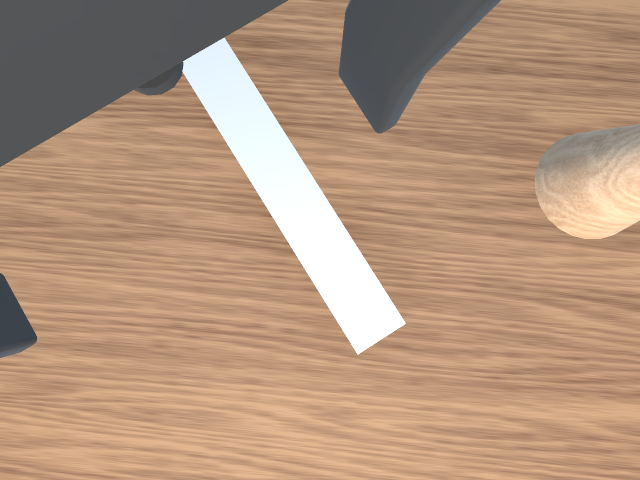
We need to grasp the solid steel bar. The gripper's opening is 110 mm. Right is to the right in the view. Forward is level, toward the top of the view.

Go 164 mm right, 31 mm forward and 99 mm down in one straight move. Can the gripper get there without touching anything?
No
